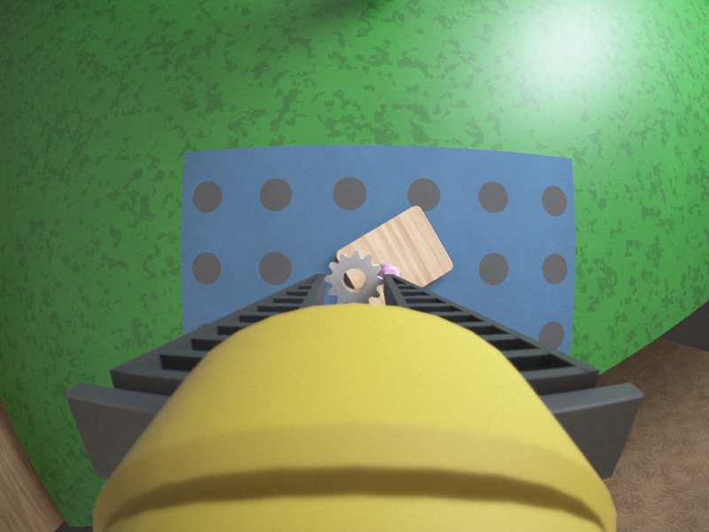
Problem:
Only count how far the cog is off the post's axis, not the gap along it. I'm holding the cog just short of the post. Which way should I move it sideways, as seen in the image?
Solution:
Right.
